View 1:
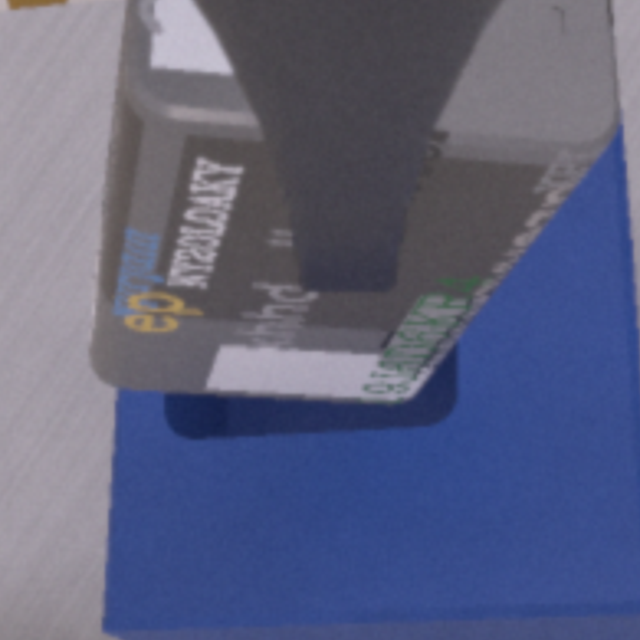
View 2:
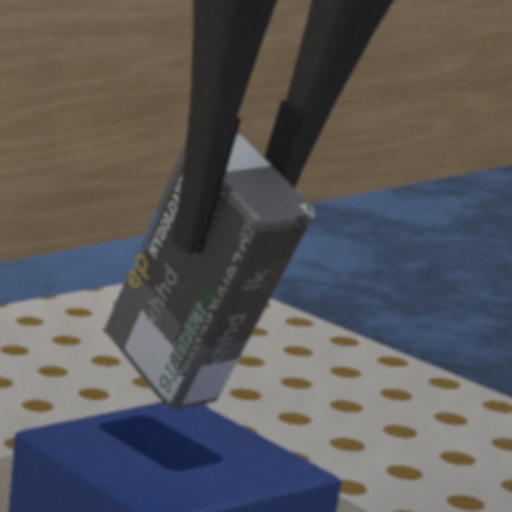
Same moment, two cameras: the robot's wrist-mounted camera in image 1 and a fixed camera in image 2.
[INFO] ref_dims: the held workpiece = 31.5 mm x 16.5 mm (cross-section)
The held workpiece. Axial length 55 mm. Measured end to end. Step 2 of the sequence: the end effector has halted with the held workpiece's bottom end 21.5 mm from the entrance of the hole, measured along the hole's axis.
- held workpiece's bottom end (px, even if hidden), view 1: (259, 315)
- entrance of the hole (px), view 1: (309, 356)
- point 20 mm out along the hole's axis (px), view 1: (263, 291)
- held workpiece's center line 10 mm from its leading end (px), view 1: (275, 277)
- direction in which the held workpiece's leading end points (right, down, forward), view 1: [-0.19, 0.38, 0.90]
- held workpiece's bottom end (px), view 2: (159, 363)
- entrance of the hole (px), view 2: (159, 442)
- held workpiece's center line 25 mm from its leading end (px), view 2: (198, 283)
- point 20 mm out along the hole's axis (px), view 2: (169, 367)
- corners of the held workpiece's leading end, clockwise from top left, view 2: (101, 327), (151, 318), (219, 400), (169, 411)
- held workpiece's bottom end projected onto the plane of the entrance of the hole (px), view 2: (149, 444)
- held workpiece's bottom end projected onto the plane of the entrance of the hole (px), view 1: (309, 383)
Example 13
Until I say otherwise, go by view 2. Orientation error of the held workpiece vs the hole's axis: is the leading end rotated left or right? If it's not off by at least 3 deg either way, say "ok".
left
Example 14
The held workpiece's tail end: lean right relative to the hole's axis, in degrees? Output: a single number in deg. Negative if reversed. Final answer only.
14.6
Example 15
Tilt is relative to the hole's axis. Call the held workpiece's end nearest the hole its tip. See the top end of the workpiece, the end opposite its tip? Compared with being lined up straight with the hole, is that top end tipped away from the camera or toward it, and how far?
Toward the camera, 17.1 degrees.
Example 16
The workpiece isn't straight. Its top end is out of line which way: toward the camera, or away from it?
toward
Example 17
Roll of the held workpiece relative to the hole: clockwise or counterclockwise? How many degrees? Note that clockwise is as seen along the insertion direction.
0.1 deg counterclockwise
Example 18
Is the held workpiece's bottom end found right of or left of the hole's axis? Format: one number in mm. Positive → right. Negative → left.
-2
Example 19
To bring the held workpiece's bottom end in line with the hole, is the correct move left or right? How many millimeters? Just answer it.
2 mm right
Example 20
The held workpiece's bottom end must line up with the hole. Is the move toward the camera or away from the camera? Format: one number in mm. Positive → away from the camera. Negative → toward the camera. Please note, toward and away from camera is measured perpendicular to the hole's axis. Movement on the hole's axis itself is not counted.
2
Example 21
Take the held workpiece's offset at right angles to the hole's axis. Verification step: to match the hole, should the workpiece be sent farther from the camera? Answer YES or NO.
YES
